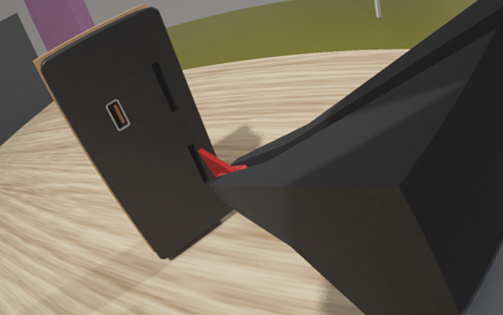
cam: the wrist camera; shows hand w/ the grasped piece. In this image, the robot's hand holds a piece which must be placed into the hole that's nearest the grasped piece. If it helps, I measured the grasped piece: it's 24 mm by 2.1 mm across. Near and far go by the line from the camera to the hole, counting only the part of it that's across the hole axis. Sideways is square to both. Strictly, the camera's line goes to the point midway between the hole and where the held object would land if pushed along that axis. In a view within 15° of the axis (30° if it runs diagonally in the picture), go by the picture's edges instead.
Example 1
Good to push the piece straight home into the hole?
No. Turn the piece 8° clockwise, as seen from its back end. Move the piece 2 mm toward the bottom of the picture and 4 mm away from the viewer. Then push it straight in.

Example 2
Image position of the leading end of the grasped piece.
(211, 167)

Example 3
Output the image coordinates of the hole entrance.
(199, 164)

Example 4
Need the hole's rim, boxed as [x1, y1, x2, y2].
[187, 143, 209, 184]

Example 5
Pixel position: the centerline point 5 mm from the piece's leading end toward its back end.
(216, 171)

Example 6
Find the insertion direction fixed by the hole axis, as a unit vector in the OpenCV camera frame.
[-0.57, -0.37, 0.73]

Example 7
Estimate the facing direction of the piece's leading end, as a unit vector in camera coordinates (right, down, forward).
[-0.56, -0.34, 0.76]

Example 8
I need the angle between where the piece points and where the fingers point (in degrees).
27°

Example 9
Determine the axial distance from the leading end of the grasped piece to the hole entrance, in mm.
15 mm

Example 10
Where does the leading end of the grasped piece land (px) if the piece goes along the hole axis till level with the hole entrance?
(196, 157)

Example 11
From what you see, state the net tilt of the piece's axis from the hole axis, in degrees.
2°
